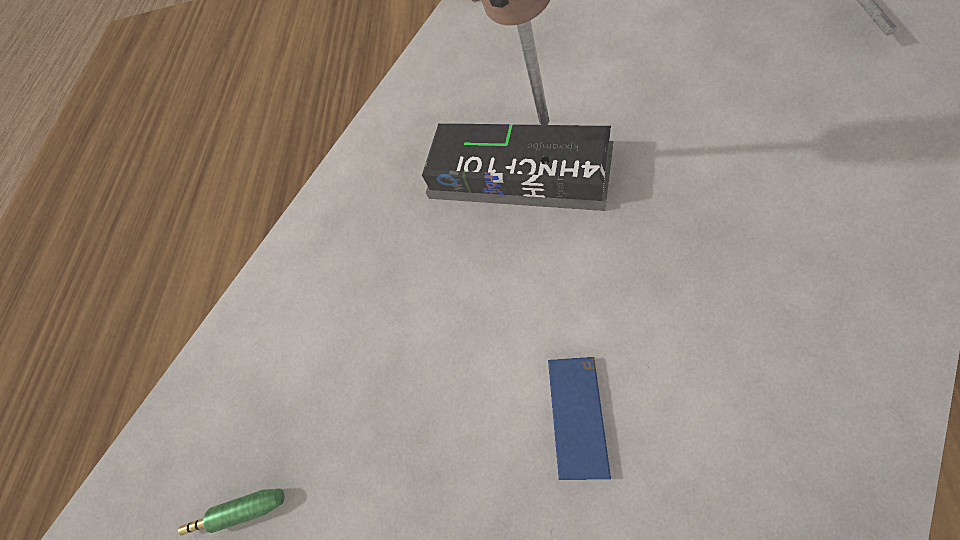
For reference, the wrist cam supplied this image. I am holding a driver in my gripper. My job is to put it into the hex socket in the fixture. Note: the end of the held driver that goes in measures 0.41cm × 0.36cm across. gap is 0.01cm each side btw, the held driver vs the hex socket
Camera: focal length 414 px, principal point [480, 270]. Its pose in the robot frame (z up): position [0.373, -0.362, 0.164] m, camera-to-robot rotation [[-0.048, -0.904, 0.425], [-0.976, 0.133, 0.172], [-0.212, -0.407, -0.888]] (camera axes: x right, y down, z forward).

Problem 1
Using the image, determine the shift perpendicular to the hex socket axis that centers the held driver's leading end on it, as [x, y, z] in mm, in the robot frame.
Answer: [-7.4, 1.5, 0.0]
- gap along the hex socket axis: 14 mm
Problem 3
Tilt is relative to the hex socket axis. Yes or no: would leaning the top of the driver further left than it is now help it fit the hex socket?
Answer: no
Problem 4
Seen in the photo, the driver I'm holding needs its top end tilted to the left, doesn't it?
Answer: No
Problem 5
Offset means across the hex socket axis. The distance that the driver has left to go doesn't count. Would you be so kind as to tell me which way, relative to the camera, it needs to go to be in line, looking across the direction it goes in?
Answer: Toward the camera
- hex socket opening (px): [545, 160]
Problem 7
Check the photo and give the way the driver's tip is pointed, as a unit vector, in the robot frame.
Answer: [0.22, -0.06, -0.97]
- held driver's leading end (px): [544, 122]
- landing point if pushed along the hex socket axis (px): [546, 146]
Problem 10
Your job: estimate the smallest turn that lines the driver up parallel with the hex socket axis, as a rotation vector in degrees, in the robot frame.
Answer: [4, 13, 0]
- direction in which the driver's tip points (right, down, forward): [0.26, 0.19, 0.95]
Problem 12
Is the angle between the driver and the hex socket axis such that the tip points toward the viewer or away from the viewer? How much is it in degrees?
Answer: 13 degrees away
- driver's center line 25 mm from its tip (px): [536, 84]
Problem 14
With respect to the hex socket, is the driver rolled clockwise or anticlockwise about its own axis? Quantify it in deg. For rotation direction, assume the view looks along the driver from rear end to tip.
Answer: Unclear from this view: somewhere between 5 degrees anticlockwise and 36 degrees anticlockwise. A closer look or another angle would help.
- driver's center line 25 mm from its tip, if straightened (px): [539, 71]
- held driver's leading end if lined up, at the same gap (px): [542, 136]
